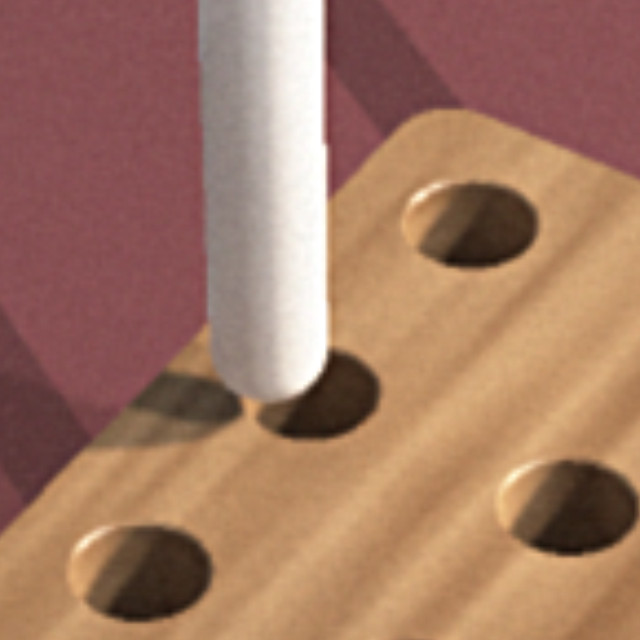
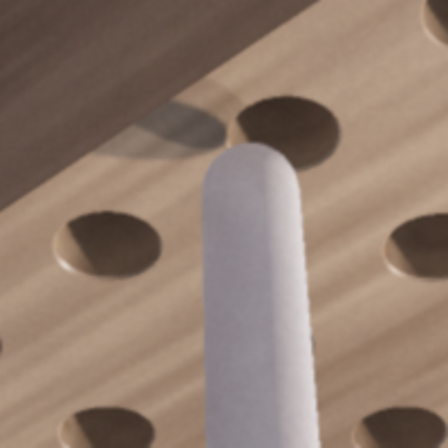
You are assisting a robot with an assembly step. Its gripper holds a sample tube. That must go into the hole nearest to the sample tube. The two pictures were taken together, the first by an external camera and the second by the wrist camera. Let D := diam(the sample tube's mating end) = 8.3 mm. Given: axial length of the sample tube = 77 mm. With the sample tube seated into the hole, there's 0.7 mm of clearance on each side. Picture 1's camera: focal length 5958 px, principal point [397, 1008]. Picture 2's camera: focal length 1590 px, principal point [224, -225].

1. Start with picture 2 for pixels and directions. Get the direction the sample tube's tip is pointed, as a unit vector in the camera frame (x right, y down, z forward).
[-0.02, -0.59, 0.81]
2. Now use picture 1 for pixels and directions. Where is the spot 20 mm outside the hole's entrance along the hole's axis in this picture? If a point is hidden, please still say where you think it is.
[308, 182]
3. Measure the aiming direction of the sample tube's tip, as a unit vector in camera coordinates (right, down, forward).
[0.00, 0.65, 0.76]
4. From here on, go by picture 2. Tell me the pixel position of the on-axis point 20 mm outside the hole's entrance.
[299, 334]
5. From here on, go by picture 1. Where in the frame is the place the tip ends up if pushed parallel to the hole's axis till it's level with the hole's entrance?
[269, 404]
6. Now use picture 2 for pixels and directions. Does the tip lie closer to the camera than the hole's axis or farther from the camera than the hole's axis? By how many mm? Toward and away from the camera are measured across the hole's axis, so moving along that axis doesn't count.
farther, 0.2 mm
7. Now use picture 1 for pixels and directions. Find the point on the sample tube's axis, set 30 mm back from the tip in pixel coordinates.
[261, 63]
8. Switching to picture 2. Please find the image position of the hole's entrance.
[283, 135]
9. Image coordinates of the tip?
[248, 155]
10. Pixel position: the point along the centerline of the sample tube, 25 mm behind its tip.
[260, 418]
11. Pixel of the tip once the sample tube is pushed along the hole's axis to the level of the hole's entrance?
[247, 140]
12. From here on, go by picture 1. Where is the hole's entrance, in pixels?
[310, 392]
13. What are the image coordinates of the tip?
[268, 386]
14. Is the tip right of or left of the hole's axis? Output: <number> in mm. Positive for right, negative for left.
-3.0
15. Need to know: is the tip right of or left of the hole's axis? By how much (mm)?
left, 3.0 mm
